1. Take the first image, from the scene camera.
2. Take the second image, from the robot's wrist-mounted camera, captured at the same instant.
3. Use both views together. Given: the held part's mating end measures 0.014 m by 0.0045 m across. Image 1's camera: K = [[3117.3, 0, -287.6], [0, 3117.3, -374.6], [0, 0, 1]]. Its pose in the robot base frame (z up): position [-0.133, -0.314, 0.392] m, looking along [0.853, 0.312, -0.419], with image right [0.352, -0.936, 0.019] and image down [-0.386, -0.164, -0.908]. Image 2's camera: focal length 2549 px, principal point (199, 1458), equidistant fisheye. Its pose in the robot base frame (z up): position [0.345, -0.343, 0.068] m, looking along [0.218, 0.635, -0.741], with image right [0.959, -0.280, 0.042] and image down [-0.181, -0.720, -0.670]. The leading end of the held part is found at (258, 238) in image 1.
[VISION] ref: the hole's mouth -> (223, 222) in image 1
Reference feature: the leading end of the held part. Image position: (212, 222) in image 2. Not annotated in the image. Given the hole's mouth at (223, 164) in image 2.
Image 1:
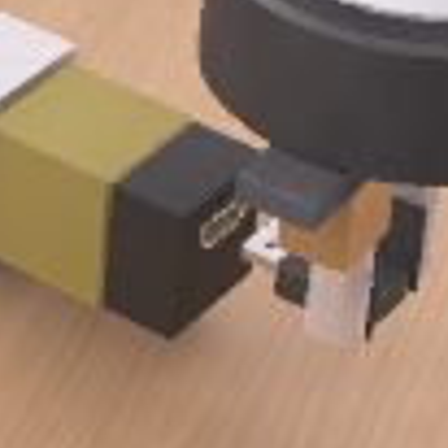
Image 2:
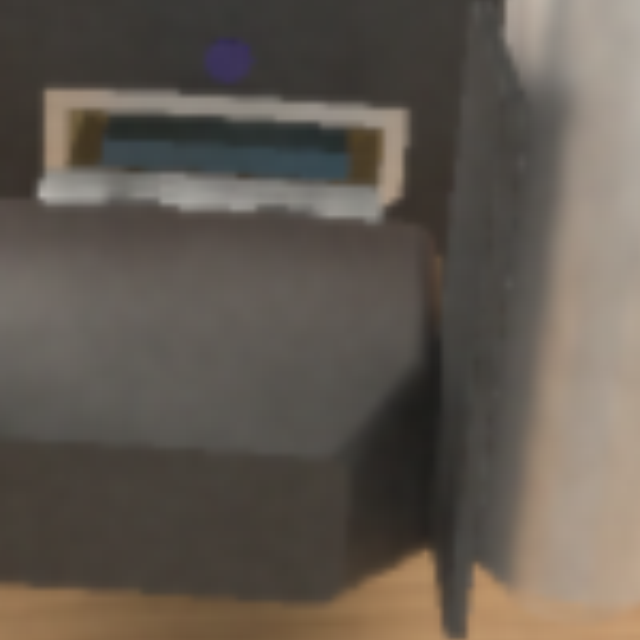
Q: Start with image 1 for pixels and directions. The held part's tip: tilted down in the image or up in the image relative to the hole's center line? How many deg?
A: 0.0 deg
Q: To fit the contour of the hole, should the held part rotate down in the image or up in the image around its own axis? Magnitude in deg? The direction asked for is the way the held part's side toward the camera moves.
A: 0.0 deg
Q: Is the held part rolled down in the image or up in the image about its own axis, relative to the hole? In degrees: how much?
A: 0.0 deg
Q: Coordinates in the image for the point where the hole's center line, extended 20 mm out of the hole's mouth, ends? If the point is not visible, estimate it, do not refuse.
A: (312, 263)
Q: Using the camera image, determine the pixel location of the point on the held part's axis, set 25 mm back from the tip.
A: (371, 291)
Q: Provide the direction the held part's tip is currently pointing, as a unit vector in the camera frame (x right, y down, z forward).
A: [-0.76, -0.29, 0.58]
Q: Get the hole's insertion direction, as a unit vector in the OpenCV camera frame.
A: [-0.76, -0.29, 0.58]
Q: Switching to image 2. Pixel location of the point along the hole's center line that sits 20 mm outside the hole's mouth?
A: (193, 325)
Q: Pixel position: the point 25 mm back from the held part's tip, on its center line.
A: (167, 466)
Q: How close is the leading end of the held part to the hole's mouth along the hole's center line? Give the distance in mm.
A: 7.9 mm
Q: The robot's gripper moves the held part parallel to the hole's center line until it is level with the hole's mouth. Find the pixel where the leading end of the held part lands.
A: (222, 165)
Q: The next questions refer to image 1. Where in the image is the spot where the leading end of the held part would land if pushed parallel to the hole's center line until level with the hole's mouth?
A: (223, 222)
